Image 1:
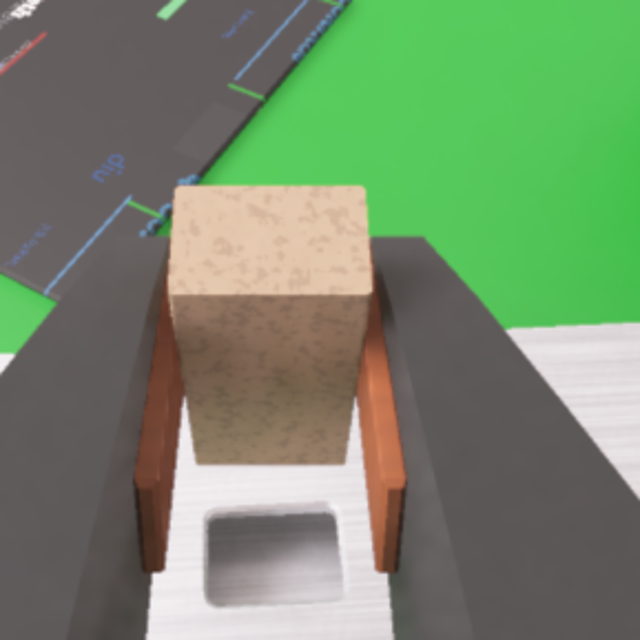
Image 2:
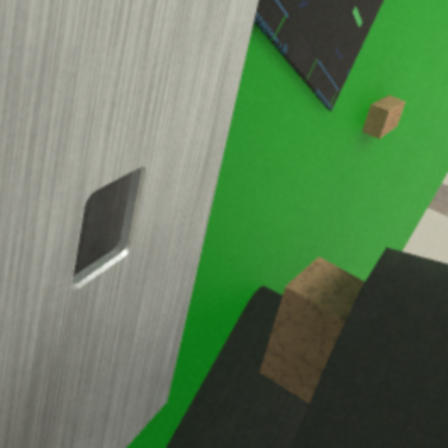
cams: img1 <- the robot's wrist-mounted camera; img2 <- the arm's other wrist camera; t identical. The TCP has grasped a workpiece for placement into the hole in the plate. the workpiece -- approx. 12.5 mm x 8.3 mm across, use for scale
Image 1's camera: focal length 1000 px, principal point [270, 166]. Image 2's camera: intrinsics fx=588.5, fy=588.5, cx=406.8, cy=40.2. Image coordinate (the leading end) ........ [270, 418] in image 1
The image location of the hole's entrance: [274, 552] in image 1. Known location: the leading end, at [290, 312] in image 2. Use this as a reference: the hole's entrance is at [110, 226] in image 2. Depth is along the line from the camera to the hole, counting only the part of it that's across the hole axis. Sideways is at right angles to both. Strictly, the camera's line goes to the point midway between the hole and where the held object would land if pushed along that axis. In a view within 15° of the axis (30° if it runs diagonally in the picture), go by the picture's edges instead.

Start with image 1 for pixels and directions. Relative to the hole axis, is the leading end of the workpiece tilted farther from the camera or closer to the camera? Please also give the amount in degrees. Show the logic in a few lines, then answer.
If it were straight, the workpiece would be seen about 29° from end-on
It's seen about 24° from end-on
Its tail end leans 29 - 24 = 5° closer to the camera, so its leading end points farther from the camera
So: 5° farther
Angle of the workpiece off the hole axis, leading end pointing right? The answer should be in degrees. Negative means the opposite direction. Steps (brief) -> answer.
Leading end at [270, 418]
20 mm back along its center line: [270, 296]
If it were straight, that would be at [270, 275]
The difference has a component of 0.2 px left
At about 14.32 px/mm, that's 0.2 / 14.32 = 0.0 mm
Its tail end leans asin(0.0 / 20) = 0° that way
So: 0
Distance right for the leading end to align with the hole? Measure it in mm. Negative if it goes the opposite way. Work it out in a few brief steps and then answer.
Leading end at [270, 418], hole at [274, 552]
Gap along the axis ≈ 27.9 mm
Pushed straight in, it lands at [270, 553]
Its miss has a component of 4.2 px left
Scale that way ≈ 9.51 px/mm
Offset = 4.2 / 9.51 = 0.4 mm
So: 0.4
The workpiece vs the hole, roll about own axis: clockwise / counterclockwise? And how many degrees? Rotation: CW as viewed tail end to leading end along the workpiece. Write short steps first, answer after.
Across its leading end, its midline runs from [196, 418] to [344, 418]
Matched to the hole, that would run from [196, 423] to [343, 414]
So it's rolled about 3° clockwise
So: 3° clockwise
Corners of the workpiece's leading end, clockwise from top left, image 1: [198, 374], [341, 374], [346, 466], [194, 466]
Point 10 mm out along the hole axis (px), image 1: [274, 511]
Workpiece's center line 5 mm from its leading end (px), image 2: [324, 332]
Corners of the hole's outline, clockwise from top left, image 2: [88, 197], [144, 167], [128, 250], [73, 289]
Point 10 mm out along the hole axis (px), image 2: [171, 256]
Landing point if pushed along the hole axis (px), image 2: [111, 223]
